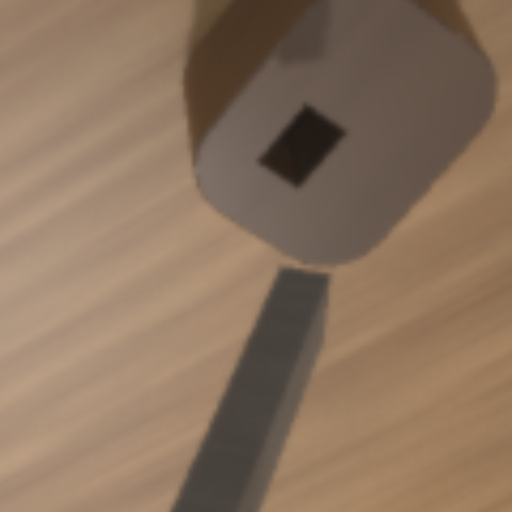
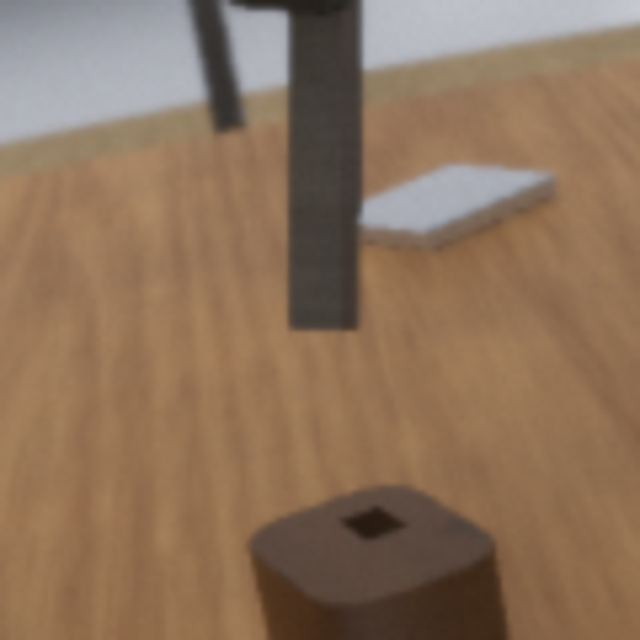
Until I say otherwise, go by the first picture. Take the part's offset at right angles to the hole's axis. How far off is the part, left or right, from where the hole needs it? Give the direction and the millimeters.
3 mm left
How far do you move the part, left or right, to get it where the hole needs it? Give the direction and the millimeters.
3 mm right
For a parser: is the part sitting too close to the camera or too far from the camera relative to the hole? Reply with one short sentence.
It is too far from the camera.
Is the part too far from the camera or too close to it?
Too far from the camera, by 3 mm.
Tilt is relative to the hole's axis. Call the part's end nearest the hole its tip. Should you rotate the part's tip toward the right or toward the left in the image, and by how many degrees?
Toward the left, 18°
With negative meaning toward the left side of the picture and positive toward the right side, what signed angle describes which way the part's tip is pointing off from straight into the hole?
+18°
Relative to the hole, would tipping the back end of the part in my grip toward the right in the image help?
Yes
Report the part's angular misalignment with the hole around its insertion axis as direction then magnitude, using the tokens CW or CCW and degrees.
CCW 35
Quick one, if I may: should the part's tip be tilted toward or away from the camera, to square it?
Toward
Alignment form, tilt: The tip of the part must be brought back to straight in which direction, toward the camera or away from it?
The tip must be brought back 6° toward the camera.
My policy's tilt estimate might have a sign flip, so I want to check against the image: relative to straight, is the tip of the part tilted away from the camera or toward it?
The tip is tilted away from the camera.
